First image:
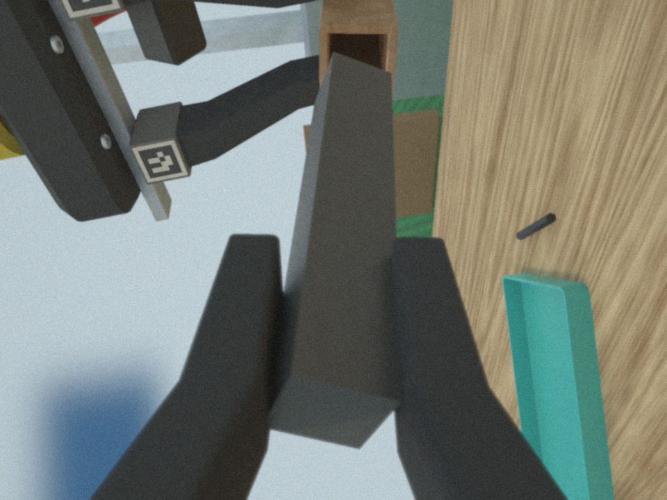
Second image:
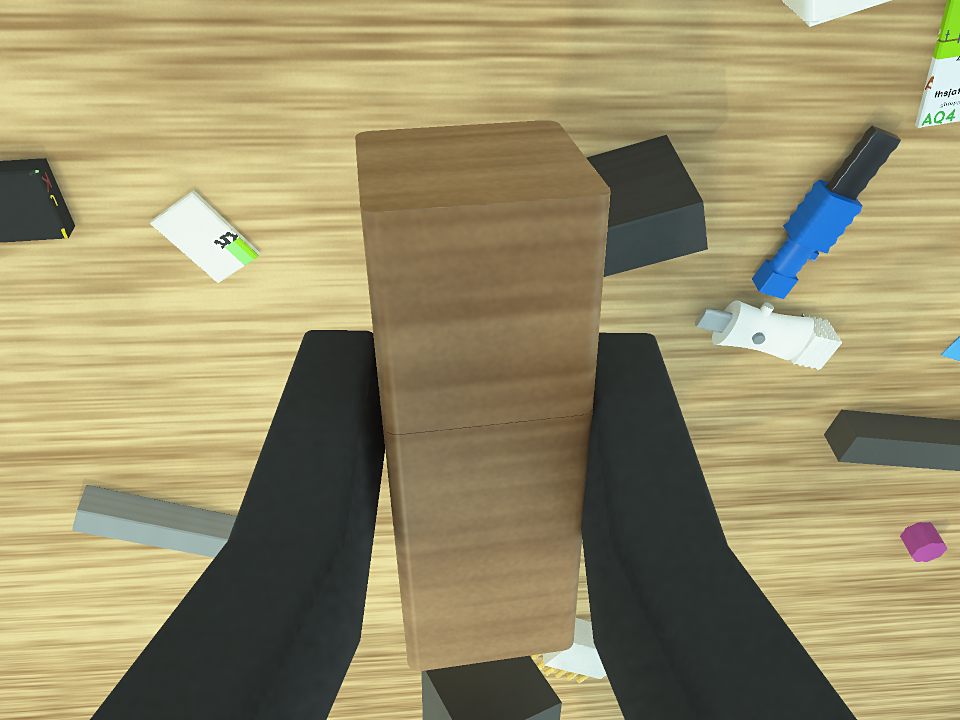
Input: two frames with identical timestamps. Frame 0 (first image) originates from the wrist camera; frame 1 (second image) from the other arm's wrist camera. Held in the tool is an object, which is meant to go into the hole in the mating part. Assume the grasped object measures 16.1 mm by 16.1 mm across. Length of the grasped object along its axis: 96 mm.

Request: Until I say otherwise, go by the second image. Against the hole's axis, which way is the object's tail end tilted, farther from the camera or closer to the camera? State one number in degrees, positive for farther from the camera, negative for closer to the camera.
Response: -2.8
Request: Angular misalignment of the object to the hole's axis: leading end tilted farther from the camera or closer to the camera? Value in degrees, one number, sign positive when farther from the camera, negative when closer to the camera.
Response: 2.8
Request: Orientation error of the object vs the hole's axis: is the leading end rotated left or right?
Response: right
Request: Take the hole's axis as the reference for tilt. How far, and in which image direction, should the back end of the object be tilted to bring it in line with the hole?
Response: 1.9° to the right
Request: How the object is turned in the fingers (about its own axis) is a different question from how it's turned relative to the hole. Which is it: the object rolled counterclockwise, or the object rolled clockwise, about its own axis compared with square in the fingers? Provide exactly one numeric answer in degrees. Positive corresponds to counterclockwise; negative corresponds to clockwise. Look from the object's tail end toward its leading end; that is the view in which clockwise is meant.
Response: -18.9
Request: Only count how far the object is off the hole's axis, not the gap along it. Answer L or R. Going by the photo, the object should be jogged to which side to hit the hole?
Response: L
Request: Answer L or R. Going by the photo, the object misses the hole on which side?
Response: R
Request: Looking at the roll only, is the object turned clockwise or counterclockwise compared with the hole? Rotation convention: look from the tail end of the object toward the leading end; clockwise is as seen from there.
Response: clockwise
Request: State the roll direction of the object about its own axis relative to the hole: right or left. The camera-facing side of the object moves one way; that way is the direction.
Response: right
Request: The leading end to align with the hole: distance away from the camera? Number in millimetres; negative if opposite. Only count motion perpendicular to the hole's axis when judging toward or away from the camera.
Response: 2
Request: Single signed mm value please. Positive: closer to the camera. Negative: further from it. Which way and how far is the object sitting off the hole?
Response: 2
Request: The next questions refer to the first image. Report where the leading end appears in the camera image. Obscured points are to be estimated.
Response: (351, 89)
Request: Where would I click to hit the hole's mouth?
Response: (357, 63)
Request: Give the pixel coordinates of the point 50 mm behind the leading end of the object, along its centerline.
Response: (343, 209)
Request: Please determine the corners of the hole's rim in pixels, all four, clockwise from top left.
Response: (328, 34), (388, 35), (384, 90), (328, 89)
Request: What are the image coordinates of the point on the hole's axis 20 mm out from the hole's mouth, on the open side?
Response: (358, 94)
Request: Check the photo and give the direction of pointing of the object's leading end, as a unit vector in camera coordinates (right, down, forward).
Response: [0.06, -0.70, 0.71]
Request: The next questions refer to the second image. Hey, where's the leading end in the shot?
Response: (489, 682)
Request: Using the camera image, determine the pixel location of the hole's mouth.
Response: (480, 593)
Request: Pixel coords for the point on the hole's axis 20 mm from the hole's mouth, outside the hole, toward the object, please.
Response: (482, 678)
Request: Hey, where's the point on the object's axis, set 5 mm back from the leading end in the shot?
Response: (489, 702)
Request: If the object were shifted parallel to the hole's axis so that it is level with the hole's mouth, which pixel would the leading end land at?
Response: (489, 602)
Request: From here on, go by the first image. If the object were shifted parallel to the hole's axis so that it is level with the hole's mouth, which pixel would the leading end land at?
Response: (351, 60)
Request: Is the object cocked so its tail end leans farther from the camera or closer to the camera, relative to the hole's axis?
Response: farther
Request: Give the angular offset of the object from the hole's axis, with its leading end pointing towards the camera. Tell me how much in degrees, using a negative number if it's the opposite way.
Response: 2.2
